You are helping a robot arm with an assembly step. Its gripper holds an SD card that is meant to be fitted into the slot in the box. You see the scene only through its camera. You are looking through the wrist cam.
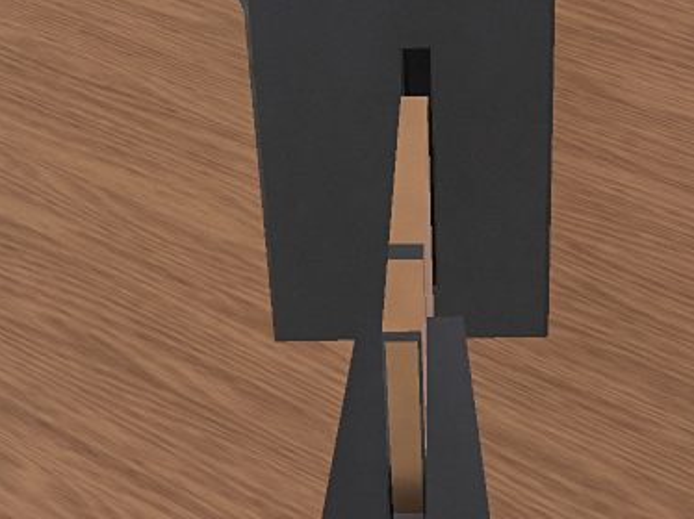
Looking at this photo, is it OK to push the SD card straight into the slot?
Yes. It's lined up and straight, so push it straight in.
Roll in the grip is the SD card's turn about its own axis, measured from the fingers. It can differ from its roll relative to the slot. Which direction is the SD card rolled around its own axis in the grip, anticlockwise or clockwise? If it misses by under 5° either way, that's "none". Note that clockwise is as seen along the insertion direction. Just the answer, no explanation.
none
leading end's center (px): [418, 227]
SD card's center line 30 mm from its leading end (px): [409, 489]
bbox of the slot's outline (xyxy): [402, 50, 436, 287]
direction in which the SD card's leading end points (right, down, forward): [0.00, -0.38, 0.93]
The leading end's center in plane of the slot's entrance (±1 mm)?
no
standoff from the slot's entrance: 9.5 mm
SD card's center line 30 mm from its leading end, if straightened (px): [409, 489]
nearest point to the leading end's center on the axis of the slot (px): [418, 227]
